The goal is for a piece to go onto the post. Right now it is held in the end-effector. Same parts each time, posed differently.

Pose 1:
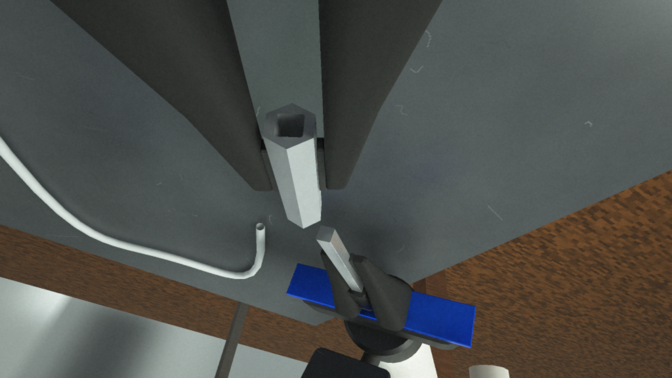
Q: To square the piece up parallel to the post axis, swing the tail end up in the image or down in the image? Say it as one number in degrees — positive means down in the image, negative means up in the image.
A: -5

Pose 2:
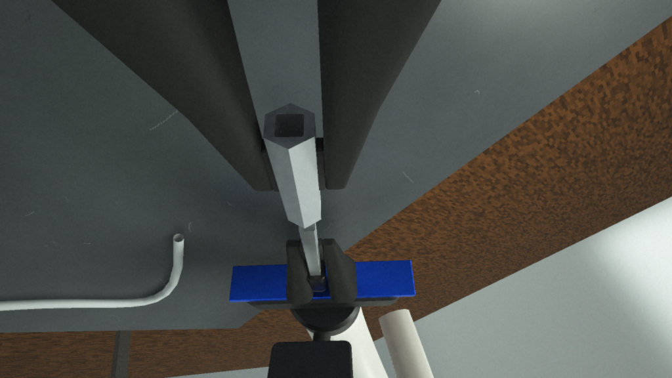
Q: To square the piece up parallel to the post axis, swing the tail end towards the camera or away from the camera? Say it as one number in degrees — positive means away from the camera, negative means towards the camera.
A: 0

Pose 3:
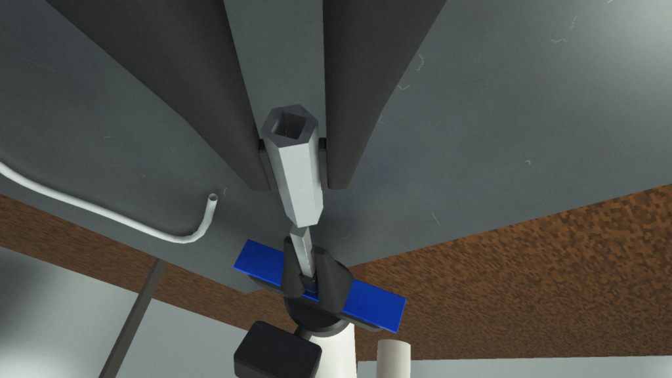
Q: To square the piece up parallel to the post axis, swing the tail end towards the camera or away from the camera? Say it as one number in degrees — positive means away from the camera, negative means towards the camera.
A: 0

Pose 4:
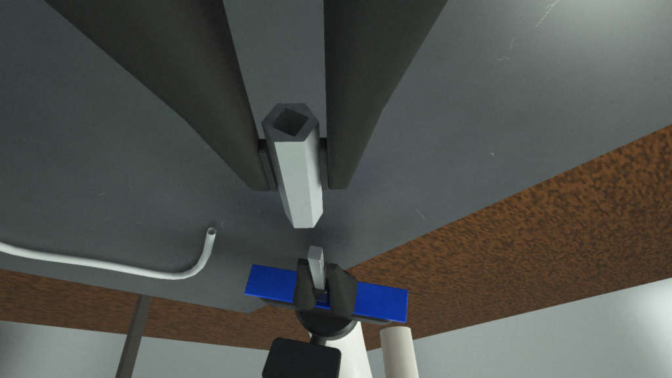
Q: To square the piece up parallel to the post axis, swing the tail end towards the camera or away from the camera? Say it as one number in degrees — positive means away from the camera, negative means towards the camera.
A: -2
